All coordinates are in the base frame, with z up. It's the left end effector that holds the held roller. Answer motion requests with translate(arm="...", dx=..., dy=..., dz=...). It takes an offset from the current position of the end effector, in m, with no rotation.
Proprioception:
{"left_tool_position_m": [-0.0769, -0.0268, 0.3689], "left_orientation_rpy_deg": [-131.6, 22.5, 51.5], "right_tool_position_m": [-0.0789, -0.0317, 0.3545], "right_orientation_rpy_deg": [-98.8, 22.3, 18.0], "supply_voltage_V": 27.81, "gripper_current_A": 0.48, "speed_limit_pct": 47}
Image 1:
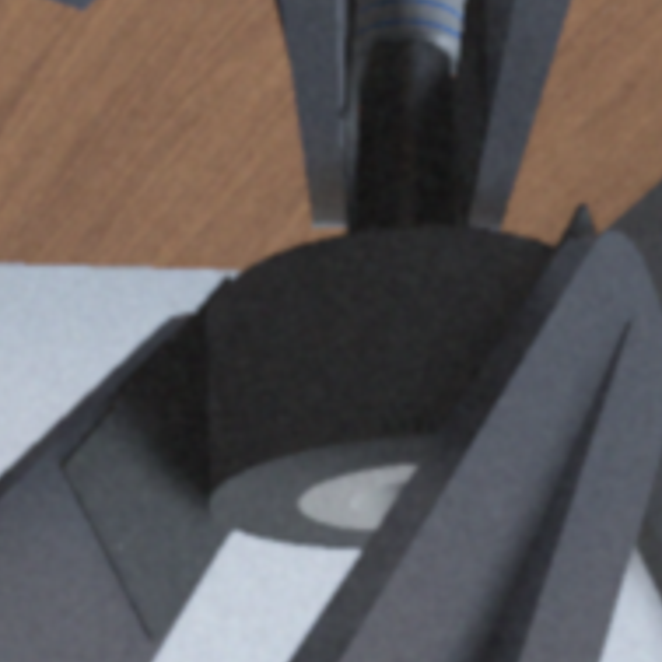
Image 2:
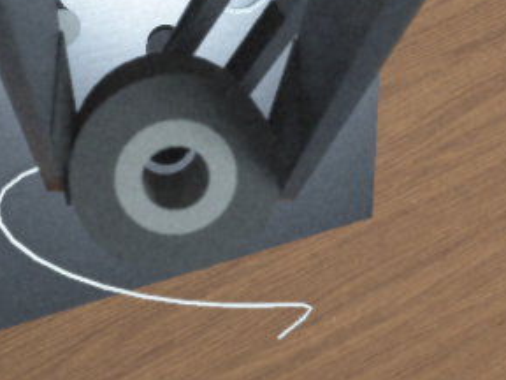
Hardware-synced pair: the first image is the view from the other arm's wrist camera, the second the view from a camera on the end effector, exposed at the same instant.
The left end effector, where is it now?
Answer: [-0.0769, -0.0268, 0.3689]
